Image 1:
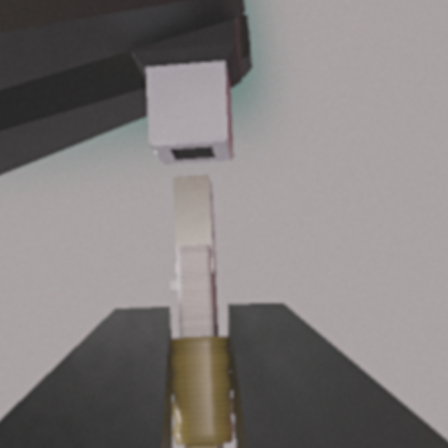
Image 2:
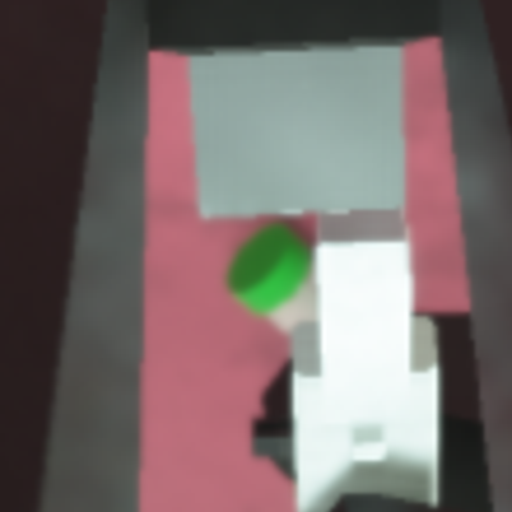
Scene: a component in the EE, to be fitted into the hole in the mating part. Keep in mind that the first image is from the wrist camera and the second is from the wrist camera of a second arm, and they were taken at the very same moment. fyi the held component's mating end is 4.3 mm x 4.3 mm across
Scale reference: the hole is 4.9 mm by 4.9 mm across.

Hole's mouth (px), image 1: (193, 153)
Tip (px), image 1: (192, 180)
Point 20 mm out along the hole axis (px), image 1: (199, 315)
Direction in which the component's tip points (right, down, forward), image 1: [-0.05, -1.00, 0.07]
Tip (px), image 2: (361, 214)
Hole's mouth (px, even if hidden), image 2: (299, 153)
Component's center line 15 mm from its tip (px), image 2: (365, 441)
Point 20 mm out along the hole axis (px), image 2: (313, 460)
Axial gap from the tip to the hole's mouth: 4 mm
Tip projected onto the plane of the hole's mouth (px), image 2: (359, 148)
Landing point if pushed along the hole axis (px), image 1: (191, 147)
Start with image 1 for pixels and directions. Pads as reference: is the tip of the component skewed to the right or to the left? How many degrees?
0°
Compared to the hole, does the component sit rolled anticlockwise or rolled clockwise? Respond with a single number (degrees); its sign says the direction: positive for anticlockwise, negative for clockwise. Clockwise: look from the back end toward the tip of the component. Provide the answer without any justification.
0
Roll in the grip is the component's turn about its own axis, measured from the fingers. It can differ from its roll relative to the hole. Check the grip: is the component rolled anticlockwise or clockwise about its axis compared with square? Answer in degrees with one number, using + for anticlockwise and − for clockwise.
6
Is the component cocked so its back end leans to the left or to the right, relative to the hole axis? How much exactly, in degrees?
0°
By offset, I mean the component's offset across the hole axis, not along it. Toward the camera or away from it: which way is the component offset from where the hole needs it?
Toward
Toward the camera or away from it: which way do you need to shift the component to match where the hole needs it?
Away
